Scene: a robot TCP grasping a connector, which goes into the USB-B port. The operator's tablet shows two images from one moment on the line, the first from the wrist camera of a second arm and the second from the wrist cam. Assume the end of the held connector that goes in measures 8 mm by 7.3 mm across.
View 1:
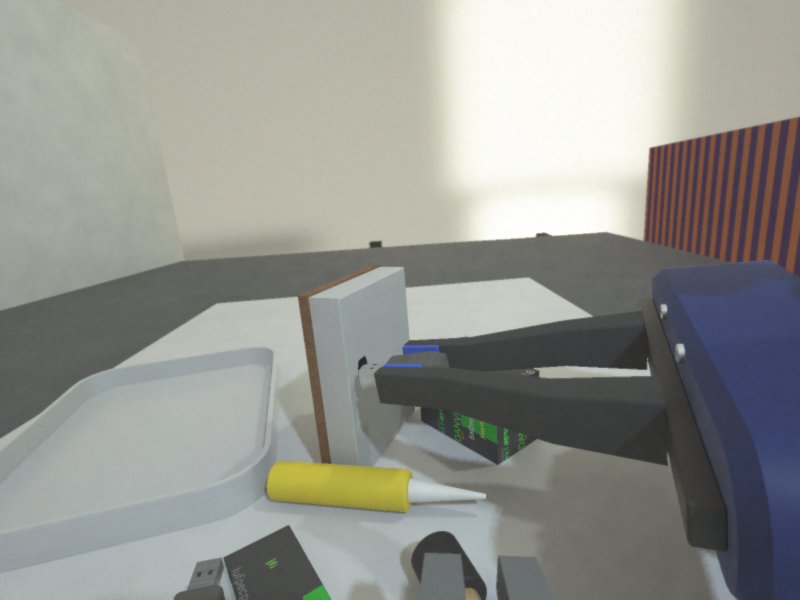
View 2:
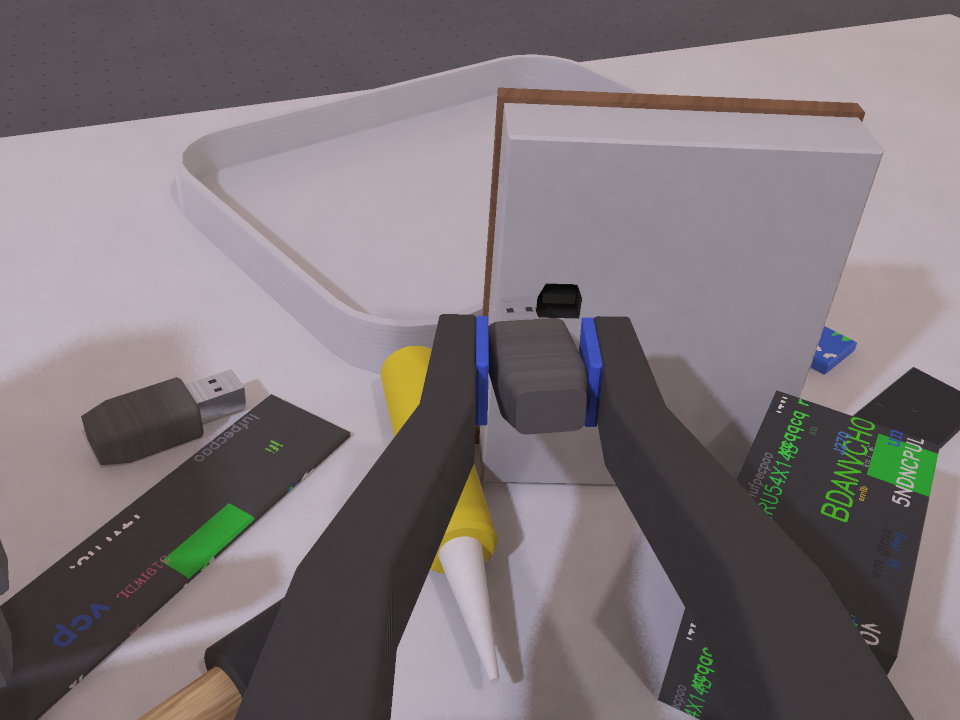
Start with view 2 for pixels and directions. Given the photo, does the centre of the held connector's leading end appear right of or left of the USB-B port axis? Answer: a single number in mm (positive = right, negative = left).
-8.9

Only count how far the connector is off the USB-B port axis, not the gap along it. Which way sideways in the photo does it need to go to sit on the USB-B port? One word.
right

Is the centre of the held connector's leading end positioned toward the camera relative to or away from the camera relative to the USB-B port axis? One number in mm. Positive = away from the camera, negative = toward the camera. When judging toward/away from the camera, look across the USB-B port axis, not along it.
-1.9

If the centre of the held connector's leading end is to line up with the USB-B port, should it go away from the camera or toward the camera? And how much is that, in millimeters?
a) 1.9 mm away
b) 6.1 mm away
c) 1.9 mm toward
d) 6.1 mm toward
a

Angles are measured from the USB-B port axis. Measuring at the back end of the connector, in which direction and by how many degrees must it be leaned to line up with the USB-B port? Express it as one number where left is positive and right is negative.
+7°

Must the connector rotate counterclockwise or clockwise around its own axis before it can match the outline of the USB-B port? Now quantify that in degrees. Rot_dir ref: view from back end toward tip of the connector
Clockwise, 2°

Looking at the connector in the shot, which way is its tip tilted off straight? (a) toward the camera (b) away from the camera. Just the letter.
b

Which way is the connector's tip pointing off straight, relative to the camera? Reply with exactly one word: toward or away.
away
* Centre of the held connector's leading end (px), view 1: (362, 375)
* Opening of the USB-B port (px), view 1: (362, 366)
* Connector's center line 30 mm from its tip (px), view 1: (432, 368)
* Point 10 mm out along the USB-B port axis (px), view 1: (383, 368)
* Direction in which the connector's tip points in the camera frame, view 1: [-0.93, 0.16, 0.34]
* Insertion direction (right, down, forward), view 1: [-0.92, -0.03, 0.40]
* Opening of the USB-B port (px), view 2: (559, 301)
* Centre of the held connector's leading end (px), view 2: (514, 314)
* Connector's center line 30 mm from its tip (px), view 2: (544, 395)
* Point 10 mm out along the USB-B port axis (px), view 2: (564, 331)
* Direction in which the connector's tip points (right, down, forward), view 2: [-0.13, -0.48, 0.87]
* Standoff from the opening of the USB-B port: 5.0 mm
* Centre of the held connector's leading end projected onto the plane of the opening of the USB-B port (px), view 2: (512, 299)
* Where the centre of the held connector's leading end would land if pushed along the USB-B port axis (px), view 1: (352, 374)

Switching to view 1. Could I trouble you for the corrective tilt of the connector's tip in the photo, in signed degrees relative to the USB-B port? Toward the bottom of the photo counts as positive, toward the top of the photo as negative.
-11°

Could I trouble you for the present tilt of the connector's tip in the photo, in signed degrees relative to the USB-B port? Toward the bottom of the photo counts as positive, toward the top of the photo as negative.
+11°
